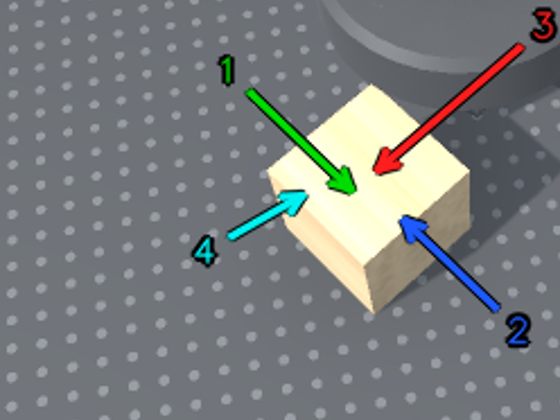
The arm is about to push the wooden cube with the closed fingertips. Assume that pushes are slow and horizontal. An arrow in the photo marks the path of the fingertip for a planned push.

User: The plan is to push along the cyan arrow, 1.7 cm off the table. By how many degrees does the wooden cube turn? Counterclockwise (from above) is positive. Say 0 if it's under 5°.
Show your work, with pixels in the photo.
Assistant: The push goes from [231, 236] to [302, 195].
In the photo, it goes mostly right.
The center of mass is at [373, 200]. Projected to the push's height, it's at [374, 205].
The push's line passes above the center of mass.
Pushing right, above the center of mass, turns it clockwise.
Answer: -12
